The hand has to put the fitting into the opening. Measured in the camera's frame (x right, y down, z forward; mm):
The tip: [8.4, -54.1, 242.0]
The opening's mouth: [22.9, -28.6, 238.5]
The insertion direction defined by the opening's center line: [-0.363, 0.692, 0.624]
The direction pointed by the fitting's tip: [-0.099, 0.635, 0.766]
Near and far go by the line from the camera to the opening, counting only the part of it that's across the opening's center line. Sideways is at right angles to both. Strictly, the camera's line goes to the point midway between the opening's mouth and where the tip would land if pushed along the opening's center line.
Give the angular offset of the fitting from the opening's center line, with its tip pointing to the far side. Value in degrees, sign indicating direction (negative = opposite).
+13

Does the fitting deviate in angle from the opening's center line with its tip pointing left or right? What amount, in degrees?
12° right

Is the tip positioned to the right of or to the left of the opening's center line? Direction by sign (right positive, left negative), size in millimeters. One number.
-24.4

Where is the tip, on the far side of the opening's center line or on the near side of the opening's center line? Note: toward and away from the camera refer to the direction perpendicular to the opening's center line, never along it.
Far side
